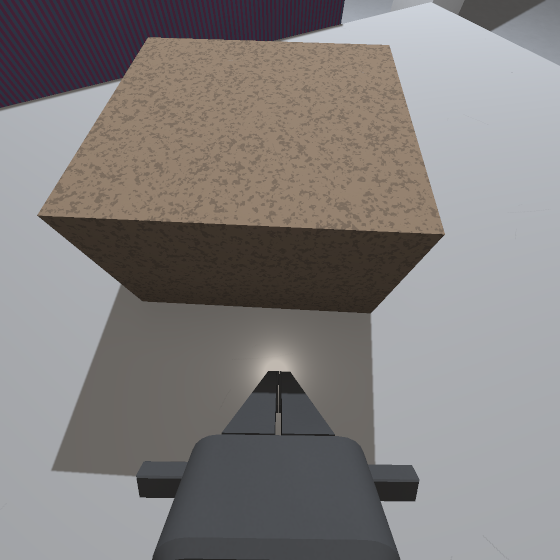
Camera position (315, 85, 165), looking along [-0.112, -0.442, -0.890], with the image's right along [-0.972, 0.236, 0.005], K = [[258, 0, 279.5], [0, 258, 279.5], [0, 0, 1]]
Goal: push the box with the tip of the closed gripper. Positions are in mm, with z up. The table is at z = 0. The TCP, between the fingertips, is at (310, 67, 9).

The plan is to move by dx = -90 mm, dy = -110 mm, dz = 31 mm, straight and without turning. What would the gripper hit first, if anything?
The box
